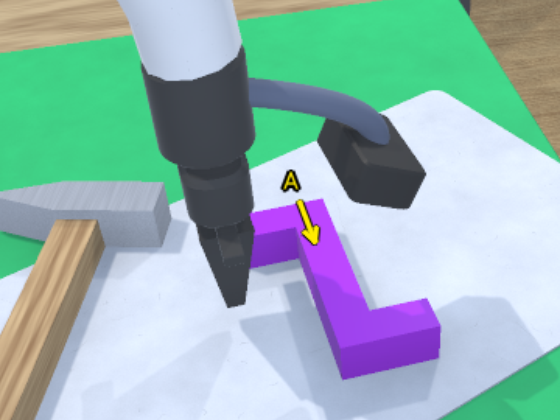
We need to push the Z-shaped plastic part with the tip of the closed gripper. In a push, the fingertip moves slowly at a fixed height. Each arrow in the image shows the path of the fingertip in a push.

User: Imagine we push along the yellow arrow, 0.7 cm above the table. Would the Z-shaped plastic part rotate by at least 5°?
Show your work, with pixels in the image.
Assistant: The push goes from (299, 202) to (314, 241).
In the image, it goes mostly down.
The center of mass is at (331, 282). Projected to the push's height, it's at (332, 290).
The push's line passes through the center of mass.
Pushing down, through the center of mass, slides it with almost no turn.
Answer: No.
